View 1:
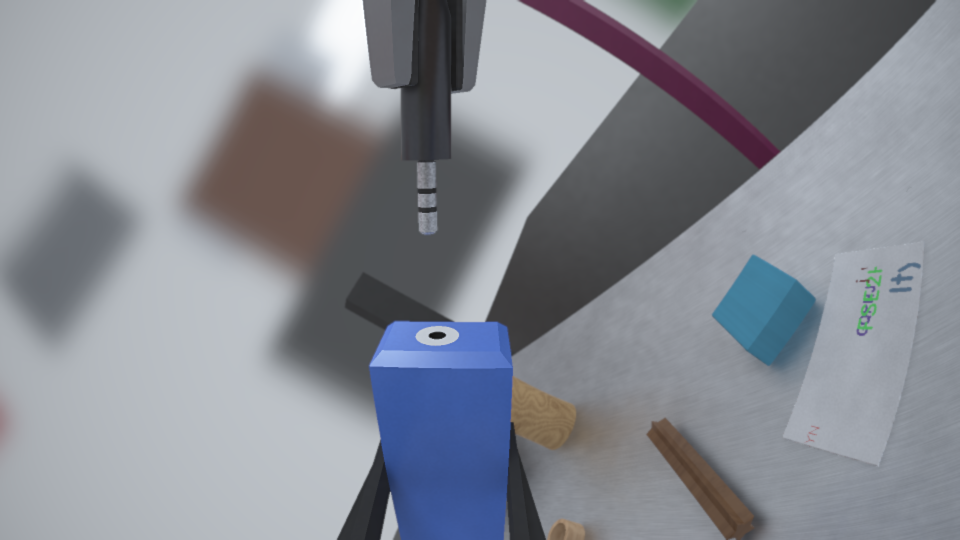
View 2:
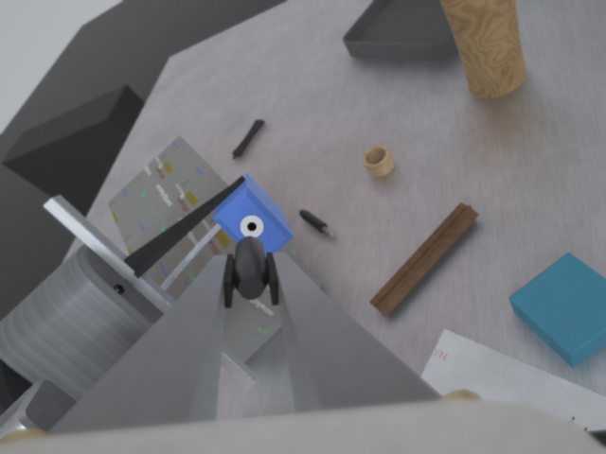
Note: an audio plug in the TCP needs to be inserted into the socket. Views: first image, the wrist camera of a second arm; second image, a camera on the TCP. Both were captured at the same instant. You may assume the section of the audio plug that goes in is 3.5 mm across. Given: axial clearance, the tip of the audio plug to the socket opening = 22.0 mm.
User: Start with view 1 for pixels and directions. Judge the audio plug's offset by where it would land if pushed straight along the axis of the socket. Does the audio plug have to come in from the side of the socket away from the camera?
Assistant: No
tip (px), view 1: (428, 233)
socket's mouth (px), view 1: (437, 335)
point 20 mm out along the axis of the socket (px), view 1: (433, 242)
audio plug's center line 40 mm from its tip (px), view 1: (426, 23)
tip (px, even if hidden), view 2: (249, 239)
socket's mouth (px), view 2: (251, 226)
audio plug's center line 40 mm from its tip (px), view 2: (250, 277)
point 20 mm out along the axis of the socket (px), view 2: (252, 238)
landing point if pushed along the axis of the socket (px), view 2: (248, 226)
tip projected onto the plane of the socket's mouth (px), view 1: (432, 337)
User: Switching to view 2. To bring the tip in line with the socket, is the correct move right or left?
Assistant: right
